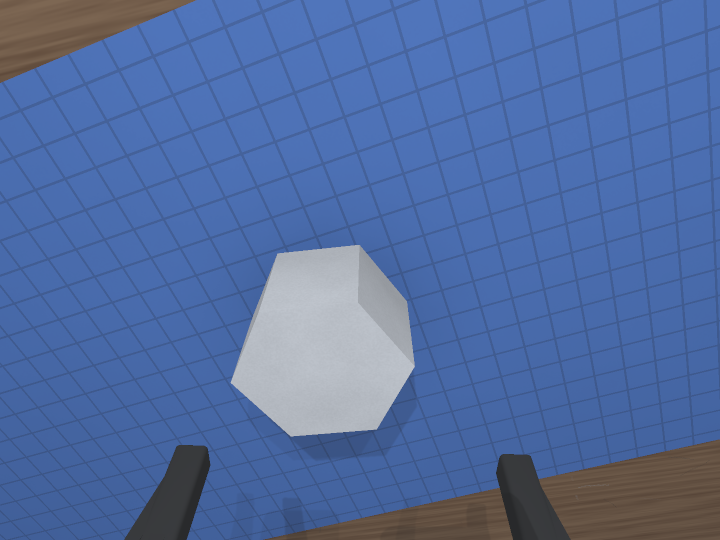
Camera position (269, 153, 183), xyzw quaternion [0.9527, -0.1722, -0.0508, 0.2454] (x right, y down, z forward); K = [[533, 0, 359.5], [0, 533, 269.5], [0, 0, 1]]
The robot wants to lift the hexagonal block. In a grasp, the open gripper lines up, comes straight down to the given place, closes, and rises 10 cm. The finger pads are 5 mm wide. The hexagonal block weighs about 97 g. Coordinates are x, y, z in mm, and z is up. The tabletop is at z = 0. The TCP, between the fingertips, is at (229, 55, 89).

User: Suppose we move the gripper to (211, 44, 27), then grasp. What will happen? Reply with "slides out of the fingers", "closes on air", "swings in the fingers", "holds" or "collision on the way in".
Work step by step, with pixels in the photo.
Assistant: Open fingertips: (225, 353) and (420, 359)
Their height above the table: 27 mm
Way in: clear.
The fingers overlap it by 14 mm from their tips.
Width at the pads: 60 mm
Once gripped, the pads press on it about 10° from head-on.
Weight: about 97 g
Center of mass: (325, 338), 5 mm horizontally from the middle of where it's gripped
The pads can hold that.
Answer: holds

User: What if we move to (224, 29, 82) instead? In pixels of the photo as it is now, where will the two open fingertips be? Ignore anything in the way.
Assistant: (243, 501) and (495, 508)

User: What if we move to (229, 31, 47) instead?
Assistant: (275, 405) and (487, 411)

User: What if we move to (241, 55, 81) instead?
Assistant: (258, 419) and (535, 426)
